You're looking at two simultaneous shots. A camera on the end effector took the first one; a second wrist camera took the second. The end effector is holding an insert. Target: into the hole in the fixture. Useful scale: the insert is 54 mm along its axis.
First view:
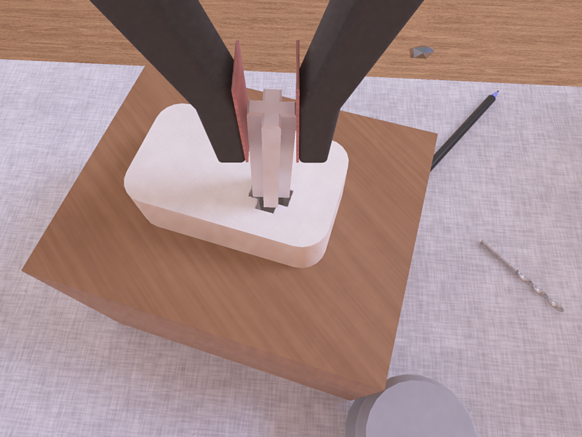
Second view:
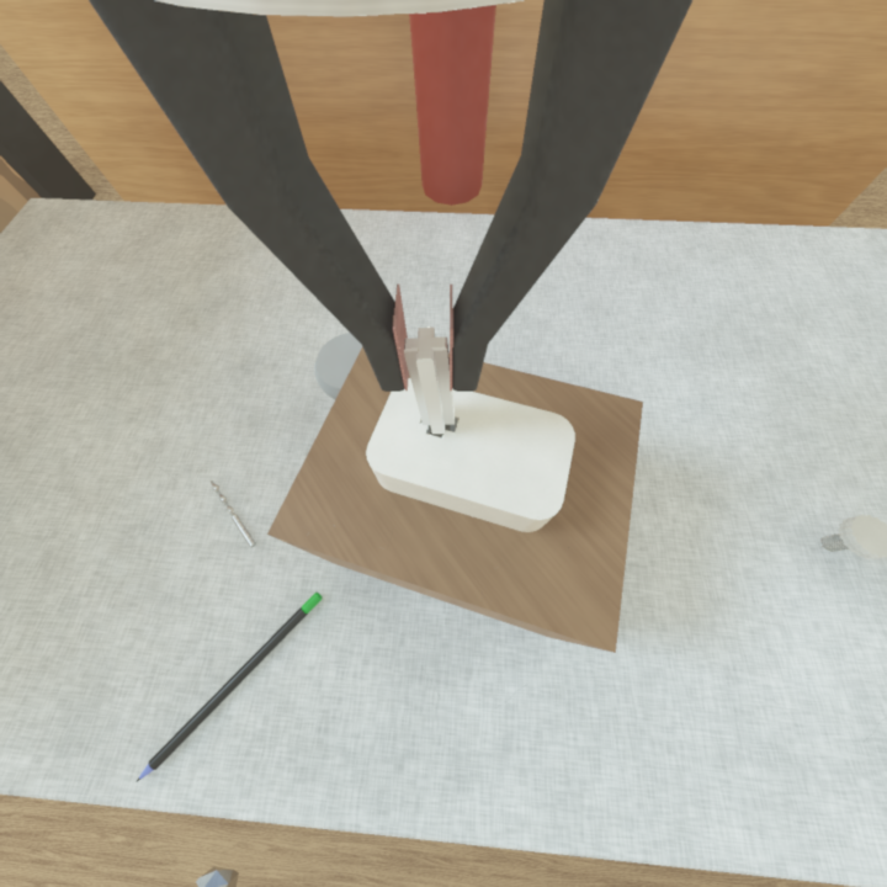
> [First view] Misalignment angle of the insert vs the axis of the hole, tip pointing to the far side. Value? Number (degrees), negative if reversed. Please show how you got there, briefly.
Tip at (271, 191)
50 mm back along its center line: (271, 115)
If it were straight, that would be at (262, 113)
The difference has a component of 3.1 px to the near side
At about 2.62 px/mm, that's 3.1 / 2.62 = 1.2 mm
Its top leans asin(1.2 / 50) = 1° that way, so its tip points to the far side
Answer: 1

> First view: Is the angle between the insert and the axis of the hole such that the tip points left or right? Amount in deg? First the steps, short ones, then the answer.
Tip at (271, 191)
50 mm back along its center line: (271, 115)
If it were straight, that would be at (262, 113)
The difference has a component of 9.3 px right
At about 3.26 px/mm, that's 9.3 / 3.26 = 2.9 mm
Its top leans asin(2.9 / 50) = 3° that way, so its tip points left
Answer: left, 3°

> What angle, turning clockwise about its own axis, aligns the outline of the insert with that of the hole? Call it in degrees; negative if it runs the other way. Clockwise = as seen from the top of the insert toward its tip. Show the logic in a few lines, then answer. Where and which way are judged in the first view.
Across its tip, its midline runs from (255, 191) to (287, 192)
Matched to the hole, that would run from (255, 187) to (286, 196)
So it's rolled about 17° counterclockwise
Answer: 17

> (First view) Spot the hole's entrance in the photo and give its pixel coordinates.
(270, 193)

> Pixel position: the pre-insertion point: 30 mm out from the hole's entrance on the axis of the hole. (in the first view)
(265, 152)

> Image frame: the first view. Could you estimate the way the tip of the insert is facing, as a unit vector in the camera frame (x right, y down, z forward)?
[-0.05, 0.40, 0.91]

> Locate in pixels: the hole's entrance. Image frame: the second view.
(439, 420)

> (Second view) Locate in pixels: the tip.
(439, 420)

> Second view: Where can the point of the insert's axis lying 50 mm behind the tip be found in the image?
(426, 350)

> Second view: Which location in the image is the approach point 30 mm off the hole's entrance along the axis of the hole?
(437, 384)

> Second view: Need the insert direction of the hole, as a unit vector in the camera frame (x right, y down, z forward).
[0.01, 0.42, 0.91]

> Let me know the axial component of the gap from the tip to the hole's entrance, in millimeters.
0.6 mm

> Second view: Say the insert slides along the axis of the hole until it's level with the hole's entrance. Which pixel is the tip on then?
(439, 420)

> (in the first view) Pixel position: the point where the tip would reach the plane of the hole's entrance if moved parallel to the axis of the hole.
(271, 192)
